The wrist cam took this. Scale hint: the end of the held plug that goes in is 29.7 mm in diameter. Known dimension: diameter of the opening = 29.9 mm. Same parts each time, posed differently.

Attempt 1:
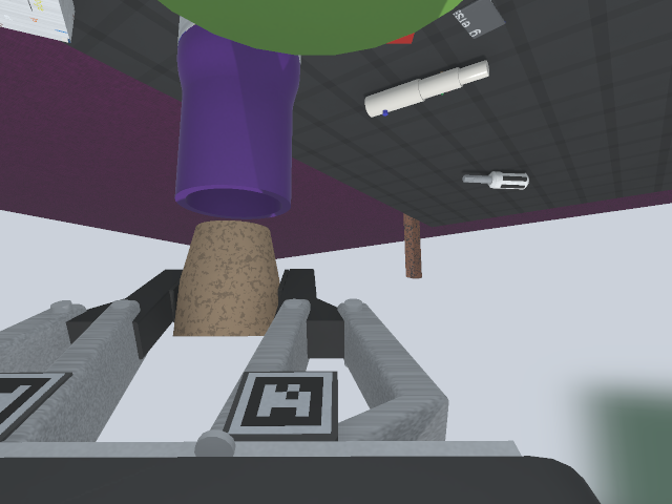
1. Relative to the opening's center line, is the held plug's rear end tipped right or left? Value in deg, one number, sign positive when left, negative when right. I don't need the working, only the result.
0

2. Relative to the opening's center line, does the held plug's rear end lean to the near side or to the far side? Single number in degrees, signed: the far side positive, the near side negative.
0

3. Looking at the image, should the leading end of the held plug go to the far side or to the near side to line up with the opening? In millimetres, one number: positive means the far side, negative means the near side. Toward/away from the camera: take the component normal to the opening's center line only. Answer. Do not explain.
0.0
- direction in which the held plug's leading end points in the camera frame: [0.00, -0.98, 0.19]

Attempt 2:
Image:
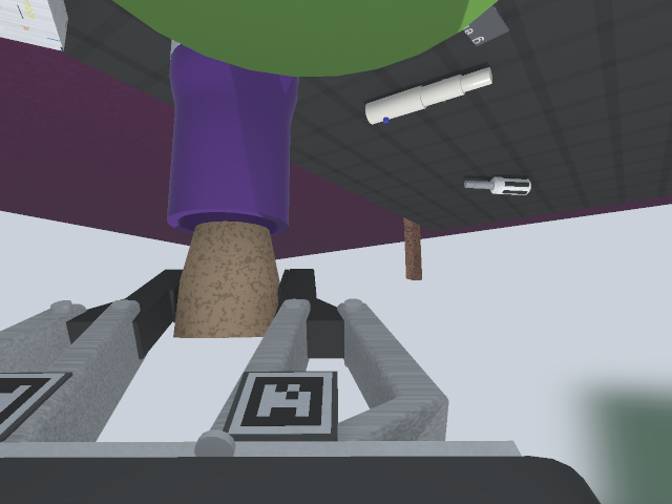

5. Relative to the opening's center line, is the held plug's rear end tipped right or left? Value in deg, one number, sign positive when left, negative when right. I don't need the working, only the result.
0

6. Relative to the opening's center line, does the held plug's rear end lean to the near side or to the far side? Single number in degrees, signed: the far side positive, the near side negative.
1

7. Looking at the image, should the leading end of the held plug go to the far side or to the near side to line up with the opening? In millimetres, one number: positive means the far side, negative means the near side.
-3.8
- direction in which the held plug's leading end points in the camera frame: [-0.01, -0.98, 0.17]

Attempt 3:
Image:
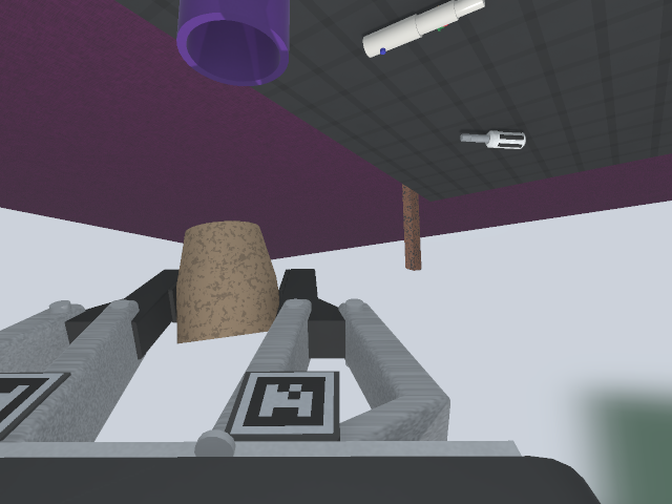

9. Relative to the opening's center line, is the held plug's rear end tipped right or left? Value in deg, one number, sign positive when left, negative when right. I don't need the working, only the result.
-8

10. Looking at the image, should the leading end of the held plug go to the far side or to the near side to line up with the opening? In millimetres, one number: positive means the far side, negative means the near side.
-5.7
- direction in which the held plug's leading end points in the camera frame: [-0.13, -0.98, 0.16]

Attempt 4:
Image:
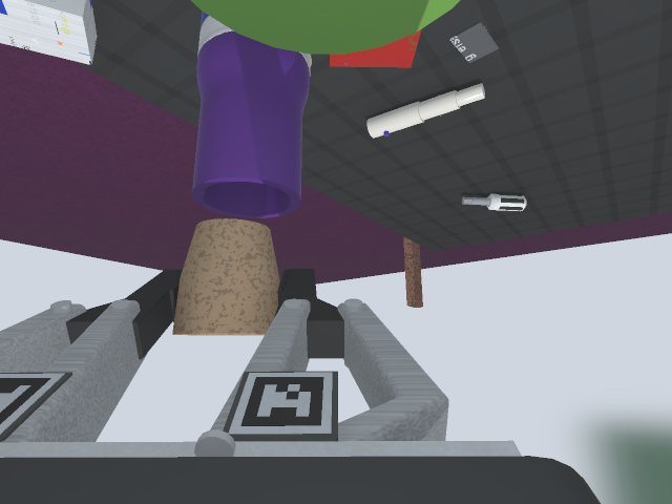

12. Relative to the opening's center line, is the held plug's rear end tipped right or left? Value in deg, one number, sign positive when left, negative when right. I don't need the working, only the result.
-1

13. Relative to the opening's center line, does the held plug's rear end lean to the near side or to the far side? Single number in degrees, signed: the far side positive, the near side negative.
3

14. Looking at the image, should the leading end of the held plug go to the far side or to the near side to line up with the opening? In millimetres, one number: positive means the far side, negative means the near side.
4.9
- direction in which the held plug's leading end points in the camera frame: [0.00, -0.98, 0.22]

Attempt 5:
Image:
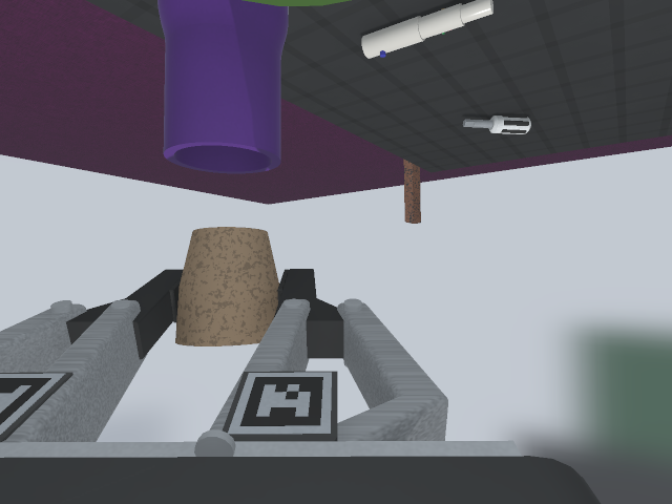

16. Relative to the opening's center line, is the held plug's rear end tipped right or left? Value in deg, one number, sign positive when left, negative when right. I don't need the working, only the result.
0

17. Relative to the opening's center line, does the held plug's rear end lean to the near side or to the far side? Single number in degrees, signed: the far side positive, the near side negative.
-2

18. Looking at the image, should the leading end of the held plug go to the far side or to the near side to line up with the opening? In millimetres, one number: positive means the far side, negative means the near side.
2.3
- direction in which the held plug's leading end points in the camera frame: [-0.02, -1.00, 0.09]

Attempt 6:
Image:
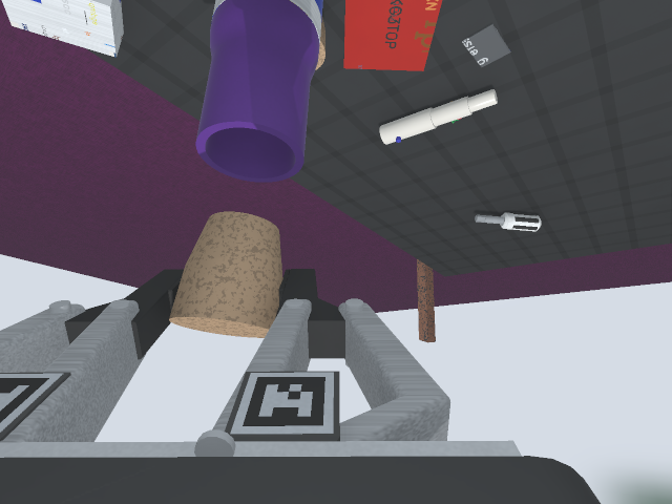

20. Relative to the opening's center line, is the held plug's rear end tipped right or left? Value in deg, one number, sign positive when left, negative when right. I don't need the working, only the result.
3

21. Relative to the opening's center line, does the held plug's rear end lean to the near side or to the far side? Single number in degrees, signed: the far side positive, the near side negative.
1

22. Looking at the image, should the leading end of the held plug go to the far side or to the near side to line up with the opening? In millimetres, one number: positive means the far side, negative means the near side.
-2.7
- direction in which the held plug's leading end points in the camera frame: [0.10, -0.93, 0.34]

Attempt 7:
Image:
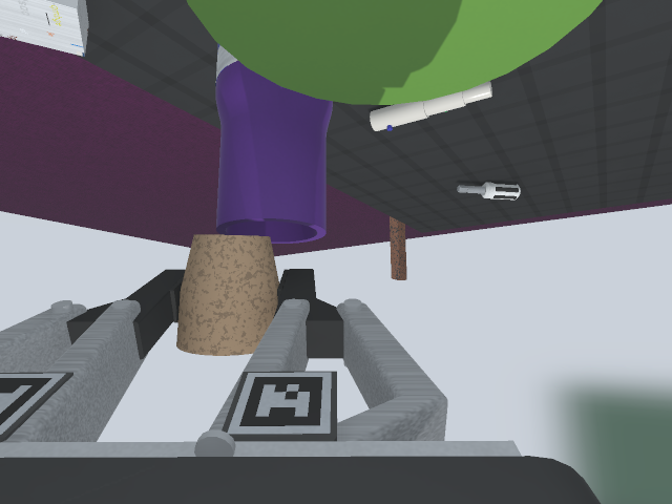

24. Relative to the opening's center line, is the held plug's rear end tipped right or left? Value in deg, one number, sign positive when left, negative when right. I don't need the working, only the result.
-1

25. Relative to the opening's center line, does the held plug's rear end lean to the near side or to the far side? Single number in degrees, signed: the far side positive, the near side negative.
12

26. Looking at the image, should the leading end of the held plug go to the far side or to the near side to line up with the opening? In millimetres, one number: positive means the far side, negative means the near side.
6.9
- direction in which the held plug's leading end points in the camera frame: [0.02, -1.00, -0.02]
